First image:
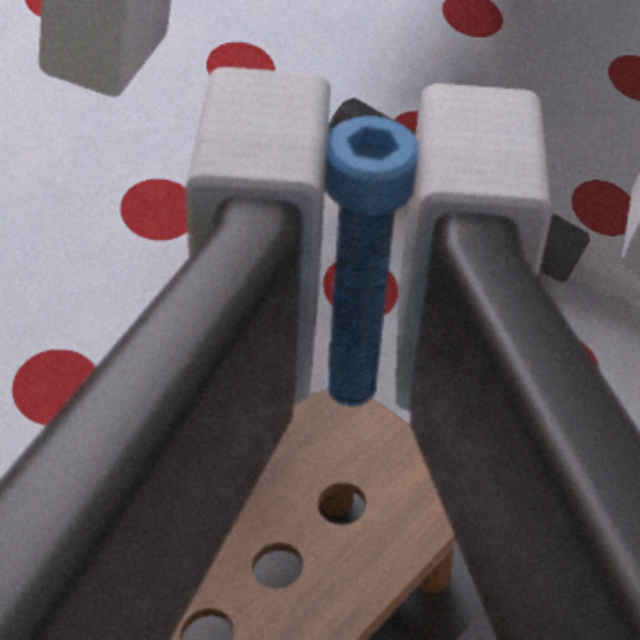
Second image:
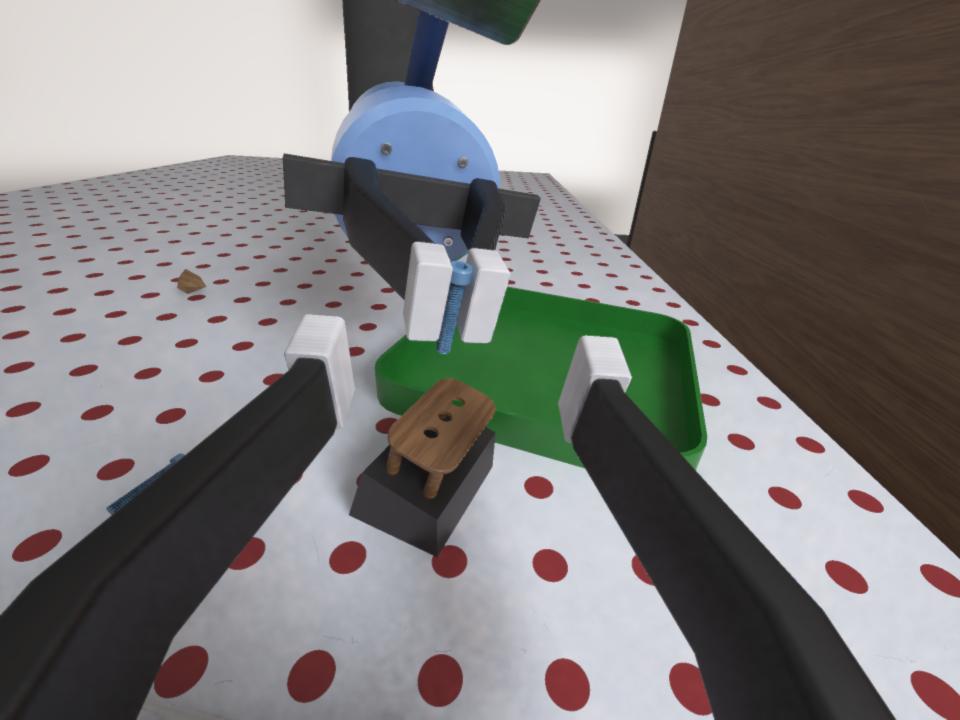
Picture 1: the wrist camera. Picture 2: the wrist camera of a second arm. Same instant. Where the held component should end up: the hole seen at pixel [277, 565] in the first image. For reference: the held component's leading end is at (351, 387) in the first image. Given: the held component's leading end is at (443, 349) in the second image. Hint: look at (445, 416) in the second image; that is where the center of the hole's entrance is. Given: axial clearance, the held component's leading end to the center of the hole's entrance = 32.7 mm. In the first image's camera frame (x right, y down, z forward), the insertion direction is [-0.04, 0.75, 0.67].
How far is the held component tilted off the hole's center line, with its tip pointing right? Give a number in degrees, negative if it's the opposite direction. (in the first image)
-3
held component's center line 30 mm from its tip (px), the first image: (371, 158)
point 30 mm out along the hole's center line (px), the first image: (264, 404)
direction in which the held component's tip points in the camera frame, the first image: [-0.09, 0.74, 0.66]
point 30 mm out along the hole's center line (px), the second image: (464, 357)
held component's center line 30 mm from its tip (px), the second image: (459, 271)
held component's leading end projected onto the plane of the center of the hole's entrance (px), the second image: (424, 416)
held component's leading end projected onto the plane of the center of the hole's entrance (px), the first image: (352, 565)
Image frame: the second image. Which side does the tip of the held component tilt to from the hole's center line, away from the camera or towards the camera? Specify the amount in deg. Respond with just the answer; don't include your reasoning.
away, 1°
